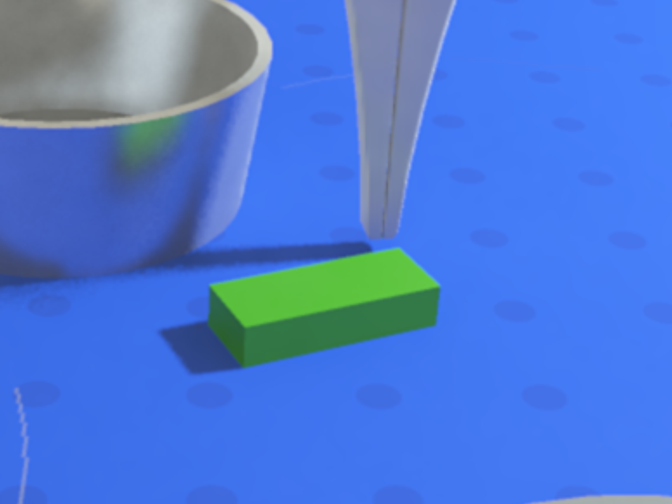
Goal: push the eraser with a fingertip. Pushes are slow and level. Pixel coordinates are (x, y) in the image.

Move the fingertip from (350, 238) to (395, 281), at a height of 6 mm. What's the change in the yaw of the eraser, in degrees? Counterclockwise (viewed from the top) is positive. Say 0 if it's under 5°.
-19
